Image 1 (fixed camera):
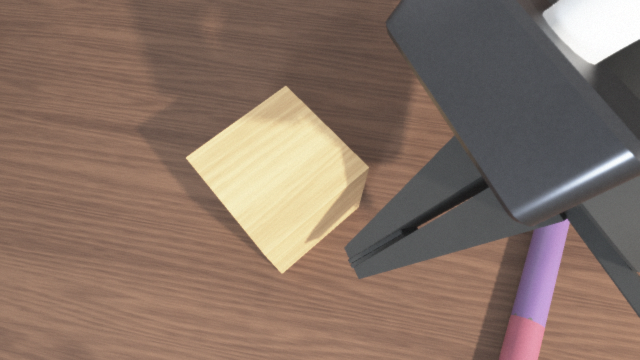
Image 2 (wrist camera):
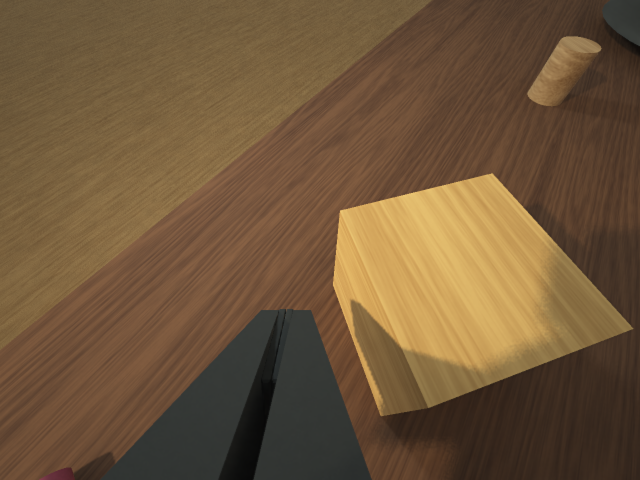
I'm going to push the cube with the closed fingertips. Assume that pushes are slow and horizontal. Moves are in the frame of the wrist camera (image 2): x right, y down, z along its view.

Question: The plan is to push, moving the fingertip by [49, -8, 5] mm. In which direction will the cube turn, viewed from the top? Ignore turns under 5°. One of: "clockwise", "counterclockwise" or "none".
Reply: counterclockwise

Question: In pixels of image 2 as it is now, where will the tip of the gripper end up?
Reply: [436, 302]

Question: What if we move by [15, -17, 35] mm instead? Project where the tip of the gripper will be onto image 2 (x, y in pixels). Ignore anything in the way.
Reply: [331, 267]

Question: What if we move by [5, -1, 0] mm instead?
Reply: [303, 330]

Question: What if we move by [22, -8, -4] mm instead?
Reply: [360, 310]

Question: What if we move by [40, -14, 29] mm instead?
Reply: [390, 276]

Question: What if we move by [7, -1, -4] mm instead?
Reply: [308, 333]

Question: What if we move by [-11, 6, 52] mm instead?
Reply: [277, 311]
